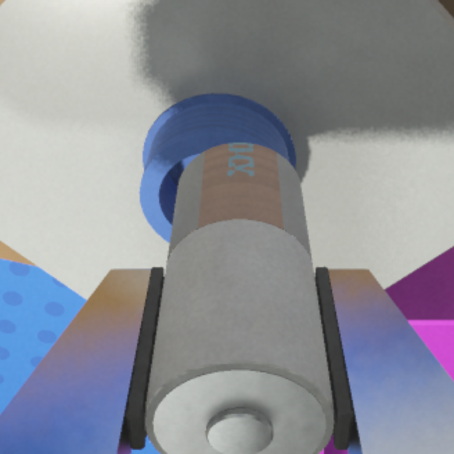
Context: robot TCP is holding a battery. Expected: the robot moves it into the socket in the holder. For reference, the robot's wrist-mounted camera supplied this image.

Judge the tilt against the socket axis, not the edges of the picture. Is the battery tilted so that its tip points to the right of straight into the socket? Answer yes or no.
no

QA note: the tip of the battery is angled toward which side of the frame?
Left

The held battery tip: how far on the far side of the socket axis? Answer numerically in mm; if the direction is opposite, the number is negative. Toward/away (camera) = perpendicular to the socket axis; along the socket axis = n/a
-16.1

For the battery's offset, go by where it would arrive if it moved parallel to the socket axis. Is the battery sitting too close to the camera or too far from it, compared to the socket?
Too close

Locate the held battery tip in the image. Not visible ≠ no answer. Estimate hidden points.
[239, 193]

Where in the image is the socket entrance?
[215, 199]

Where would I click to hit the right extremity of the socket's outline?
[271, 203]

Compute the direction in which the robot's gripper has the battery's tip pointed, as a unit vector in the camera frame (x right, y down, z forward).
[0.00, -0.45, 0.89]

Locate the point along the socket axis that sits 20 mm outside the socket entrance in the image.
[209, 258]

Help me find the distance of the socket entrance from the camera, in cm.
15.2 cm

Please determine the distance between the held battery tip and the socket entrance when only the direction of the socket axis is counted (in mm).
17.4 mm

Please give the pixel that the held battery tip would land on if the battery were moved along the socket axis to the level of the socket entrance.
[241, 147]

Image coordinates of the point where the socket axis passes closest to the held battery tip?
[210, 249]

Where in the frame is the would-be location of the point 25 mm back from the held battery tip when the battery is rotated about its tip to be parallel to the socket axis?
[235, 284]
